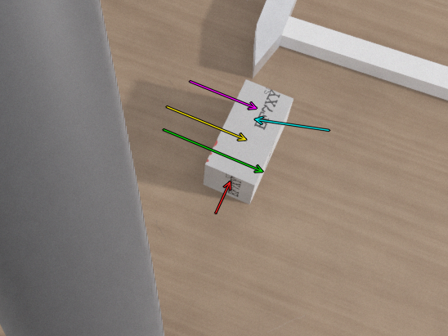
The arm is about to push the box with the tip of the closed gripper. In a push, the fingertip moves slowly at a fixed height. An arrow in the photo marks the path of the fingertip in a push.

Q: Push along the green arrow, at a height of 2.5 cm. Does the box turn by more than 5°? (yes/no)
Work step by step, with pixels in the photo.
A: The push goes from (163, 129) to (262, 171).
In the photo, it goes mostly right.
The center of mass is at (247, 142). Projected to the push's height, it's at (248, 138).
The push's line passes below the center of mass.
Pushing right, below the center of mass, turns it counterclockwise.
Answer: yes
